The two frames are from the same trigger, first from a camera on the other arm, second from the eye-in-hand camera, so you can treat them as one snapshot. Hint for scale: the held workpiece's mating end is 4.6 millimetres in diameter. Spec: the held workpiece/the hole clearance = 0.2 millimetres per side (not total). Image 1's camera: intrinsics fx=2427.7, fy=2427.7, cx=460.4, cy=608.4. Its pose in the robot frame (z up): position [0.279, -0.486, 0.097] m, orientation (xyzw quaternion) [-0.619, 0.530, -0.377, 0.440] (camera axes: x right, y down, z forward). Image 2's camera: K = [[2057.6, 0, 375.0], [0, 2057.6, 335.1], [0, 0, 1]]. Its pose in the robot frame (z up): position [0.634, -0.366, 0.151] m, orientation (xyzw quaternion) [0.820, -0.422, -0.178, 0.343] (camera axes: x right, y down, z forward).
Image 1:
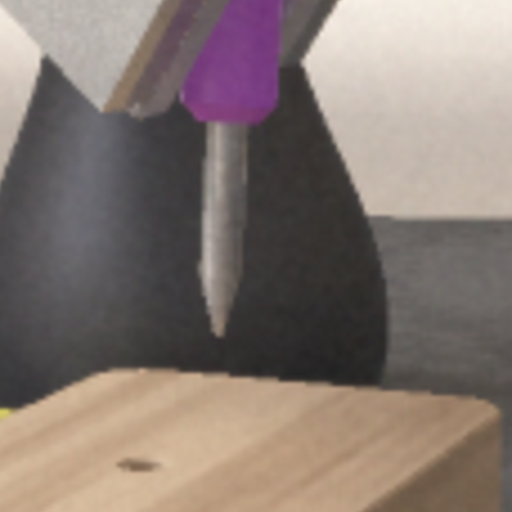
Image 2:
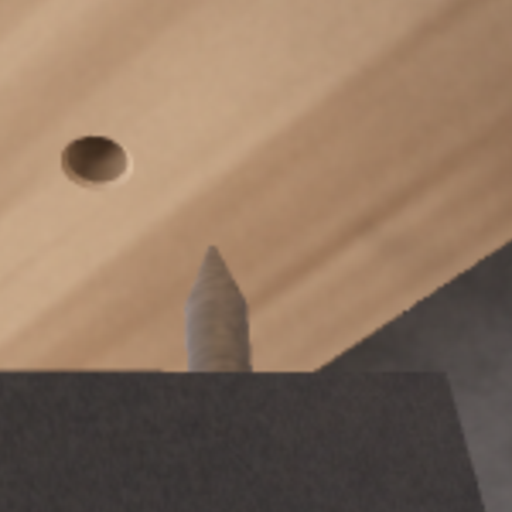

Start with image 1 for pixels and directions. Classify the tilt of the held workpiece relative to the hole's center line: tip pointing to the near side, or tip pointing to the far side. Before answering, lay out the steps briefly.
If it were straight, the held workpiece would be seen about 77° from end-on
It's seen about 82° from end-on
Its tail end leans 82 - 77 = 5° to the far side, so its tip points to the near side
=> near side
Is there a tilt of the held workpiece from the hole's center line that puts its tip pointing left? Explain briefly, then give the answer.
Tip at (218, 336)
30 mm back along its center line: (230, 64)
If it were straight, that would be at (209, 65)
The difference has a component of 21.7 px right
At about 9.2 px/mm, that's 21.7 / 9.2 = 2.4 mm
Its tail end leans asin(2.4 / 30) = 5° that way, so its tip points left
=> yes
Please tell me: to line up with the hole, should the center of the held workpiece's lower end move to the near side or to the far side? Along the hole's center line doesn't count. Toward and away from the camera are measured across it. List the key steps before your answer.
Image 1: tip at (218, 336), hole at (144, 463)
Image 2: tip at (212, 248), hole at (97, 163)
Let g be the gap along the axis, d the offset away from image 1's camera, and s the offset to the right in image 1
s ≈ 8.8 mm
In image 1 it looks 14.0 mm out along the axis: 0.96 g + 0.27 d = 14.0
In image 2 it looks 5.0 mm out along the axis: 0.66 g - 0.74 d + 0.1 s = 5.0
Solving: g = 12.9 mm, d = 5.9 mm
=> near side
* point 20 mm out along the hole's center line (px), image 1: (136, 287)
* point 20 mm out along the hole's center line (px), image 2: (71, 338)
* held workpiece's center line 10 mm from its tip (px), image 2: (217, 337)
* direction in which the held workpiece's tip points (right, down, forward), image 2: [-0.10, -0.67, 0.73]
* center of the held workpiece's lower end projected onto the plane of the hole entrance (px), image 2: (221, 139)
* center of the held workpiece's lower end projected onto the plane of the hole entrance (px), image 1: (221, 447)
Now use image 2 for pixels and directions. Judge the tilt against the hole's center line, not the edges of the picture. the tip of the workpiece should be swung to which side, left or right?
right
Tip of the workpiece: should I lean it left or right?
Right.
